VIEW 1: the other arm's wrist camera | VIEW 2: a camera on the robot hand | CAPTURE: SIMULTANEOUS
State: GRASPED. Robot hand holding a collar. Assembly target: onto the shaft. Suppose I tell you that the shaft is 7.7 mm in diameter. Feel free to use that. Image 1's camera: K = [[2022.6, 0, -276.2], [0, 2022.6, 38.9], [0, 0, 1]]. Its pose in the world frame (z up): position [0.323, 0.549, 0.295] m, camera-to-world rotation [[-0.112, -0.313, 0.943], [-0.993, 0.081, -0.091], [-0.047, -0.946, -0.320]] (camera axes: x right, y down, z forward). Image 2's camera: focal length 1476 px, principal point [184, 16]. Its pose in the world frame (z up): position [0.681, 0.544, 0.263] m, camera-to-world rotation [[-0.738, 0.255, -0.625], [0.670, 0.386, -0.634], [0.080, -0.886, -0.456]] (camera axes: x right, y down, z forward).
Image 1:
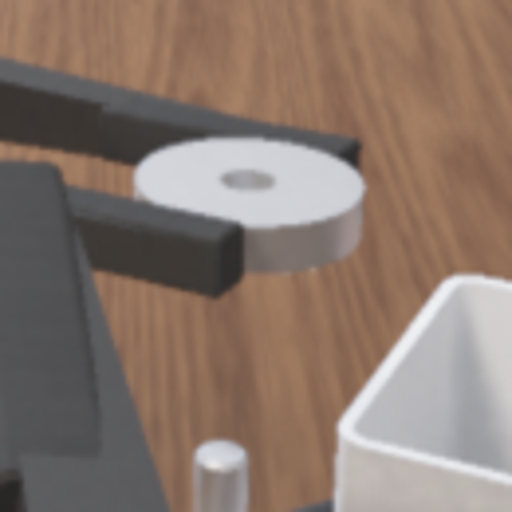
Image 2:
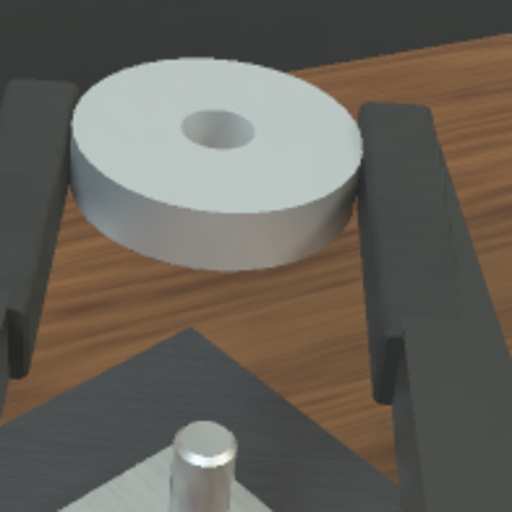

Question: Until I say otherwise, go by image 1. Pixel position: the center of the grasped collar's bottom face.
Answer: [246, 227]
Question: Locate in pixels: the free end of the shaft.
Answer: [222, 452]
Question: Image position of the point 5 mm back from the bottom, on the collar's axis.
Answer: [247, 195]
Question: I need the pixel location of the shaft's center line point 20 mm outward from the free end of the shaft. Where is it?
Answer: [226, 331]
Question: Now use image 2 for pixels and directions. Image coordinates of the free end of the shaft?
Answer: [206, 438]
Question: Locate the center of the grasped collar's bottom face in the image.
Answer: [211, 185]
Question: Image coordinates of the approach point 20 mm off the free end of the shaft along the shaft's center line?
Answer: [221, 308]
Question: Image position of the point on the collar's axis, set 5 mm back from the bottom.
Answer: [215, 147]
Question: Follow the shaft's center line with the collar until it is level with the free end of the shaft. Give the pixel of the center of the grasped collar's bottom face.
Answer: [185, 429]
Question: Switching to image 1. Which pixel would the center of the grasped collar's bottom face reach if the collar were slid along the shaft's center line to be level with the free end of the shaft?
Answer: [237, 447]
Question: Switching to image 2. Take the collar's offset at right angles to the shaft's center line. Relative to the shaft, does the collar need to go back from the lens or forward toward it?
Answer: Forward toward the lens, 1.2 mm.
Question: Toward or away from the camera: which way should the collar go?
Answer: Toward the camera
